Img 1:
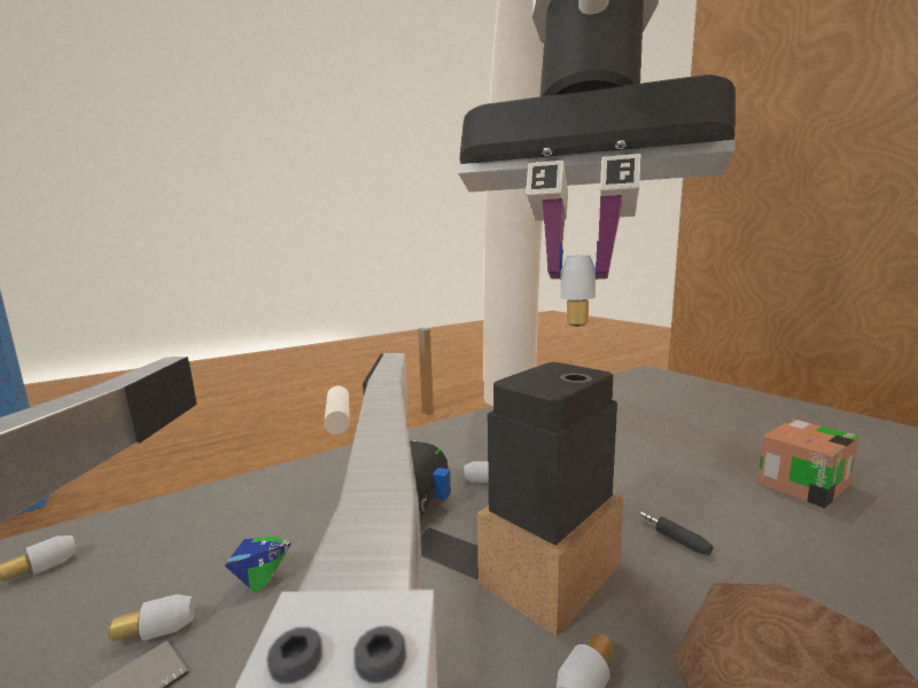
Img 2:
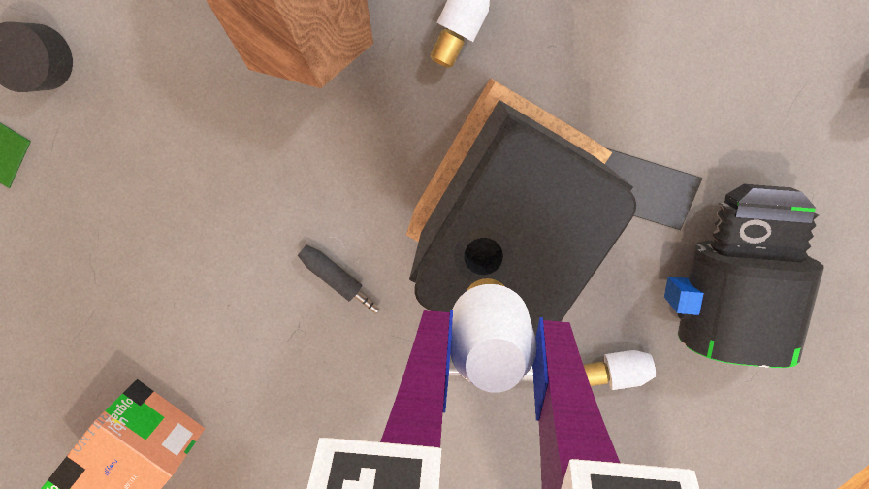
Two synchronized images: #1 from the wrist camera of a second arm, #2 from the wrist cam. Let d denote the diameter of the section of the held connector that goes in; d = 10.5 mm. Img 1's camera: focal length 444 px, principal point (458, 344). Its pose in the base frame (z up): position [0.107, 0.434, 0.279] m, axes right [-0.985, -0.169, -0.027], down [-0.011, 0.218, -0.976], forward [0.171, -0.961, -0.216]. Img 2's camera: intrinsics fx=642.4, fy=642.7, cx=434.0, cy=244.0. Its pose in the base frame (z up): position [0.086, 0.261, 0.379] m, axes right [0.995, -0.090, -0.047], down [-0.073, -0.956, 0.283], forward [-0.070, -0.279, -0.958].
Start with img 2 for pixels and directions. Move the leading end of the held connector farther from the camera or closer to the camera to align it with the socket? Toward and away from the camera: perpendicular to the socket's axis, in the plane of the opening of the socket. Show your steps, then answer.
Img 2: tip at (486, 297), socket at (483, 256)
Img 1: tip at (577, 325), socket at (575, 377)
Let g be the gap along the axis, d the offset away from img 2's camera, and s the offset to the right in img 2
s ≈ -0.1 mm
In img 2 it looks 9.7 mm out along the axis: 0.3 g + 0.95 d = 9.7
In img 1 it looks 26.6 mm out along the axis: 0.96 g + 0.29 d - 0.03 s = 26.6
Solving: g = 27.2 mm, d = 1.6 mm
=> Closer
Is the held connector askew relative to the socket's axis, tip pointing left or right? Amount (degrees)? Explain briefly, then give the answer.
Tip at (486, 297)
30 mm back along its center line: (493, 354)
If it were straight, that would be at (491, 354)
The difference has a component of 2.4 px right
At about 5.26 px/mm, that's 2.4 / 5.26 = 0.5 mm
Its rear end leans asin(0.5 / 30) = 1° that way, so its tip points left
=> 1 degree left
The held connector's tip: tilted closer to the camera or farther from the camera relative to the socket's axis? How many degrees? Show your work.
Tip at (486, 297)
30 mm back along its center line: (493, 354)
If it were straight, that would be at (491, 354)
The difference has a component of 0.4 px farther from the camera
At about 4.78 px/mm, that's 0.4 / 4.78 = 0.1 mm
Its rear end leans asin(0.1 / 30) = 0° that way
=> 0 degrees
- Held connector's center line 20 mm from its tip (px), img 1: (577, 285)
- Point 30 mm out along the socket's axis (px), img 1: (577, 320)
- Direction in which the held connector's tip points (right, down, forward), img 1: [0.04, 0.98, 0.21]
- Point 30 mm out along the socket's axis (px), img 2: (486, 295)
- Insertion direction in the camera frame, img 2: [0.05, -0.28, 0.96]
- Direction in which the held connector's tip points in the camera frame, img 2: [0.03, -0.28, 0.96]
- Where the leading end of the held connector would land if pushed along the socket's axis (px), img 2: (483, 261)
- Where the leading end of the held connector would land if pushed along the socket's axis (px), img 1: (575, 377)
